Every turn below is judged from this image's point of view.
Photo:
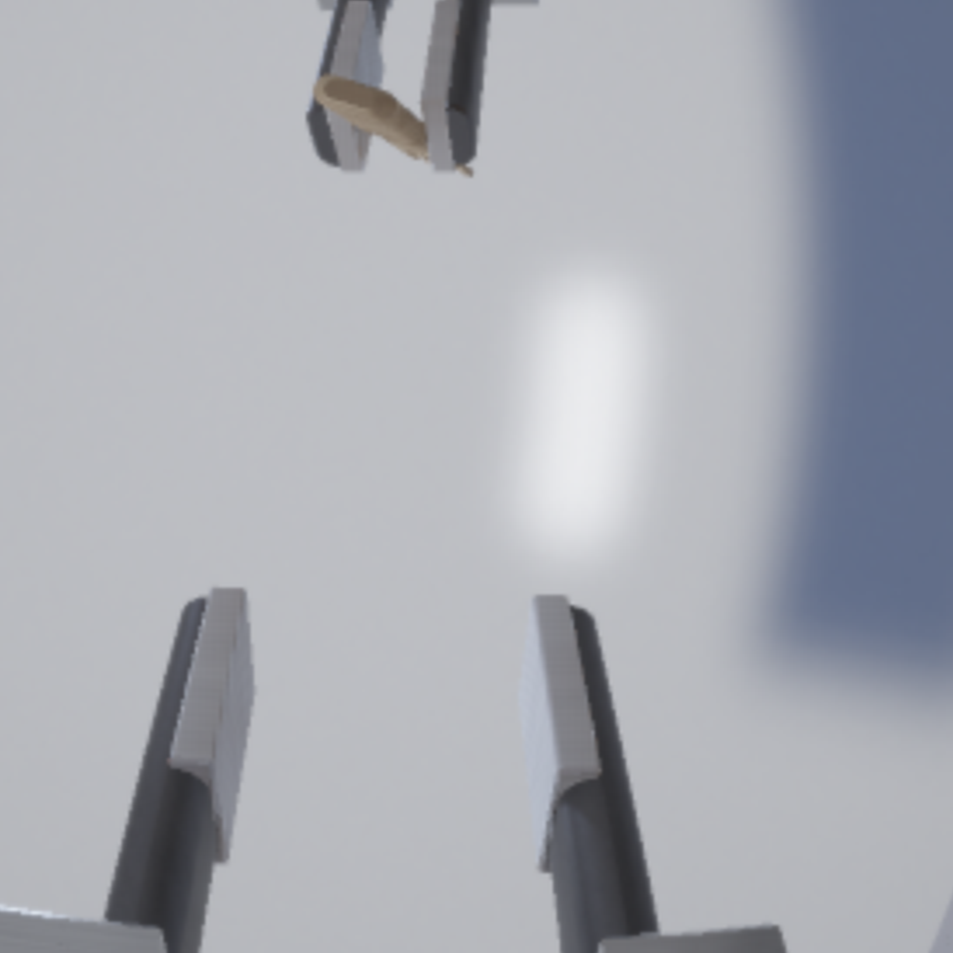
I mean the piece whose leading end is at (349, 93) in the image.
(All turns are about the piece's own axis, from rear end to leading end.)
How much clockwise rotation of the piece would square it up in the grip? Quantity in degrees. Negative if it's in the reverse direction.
-18
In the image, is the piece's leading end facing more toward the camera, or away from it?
toward
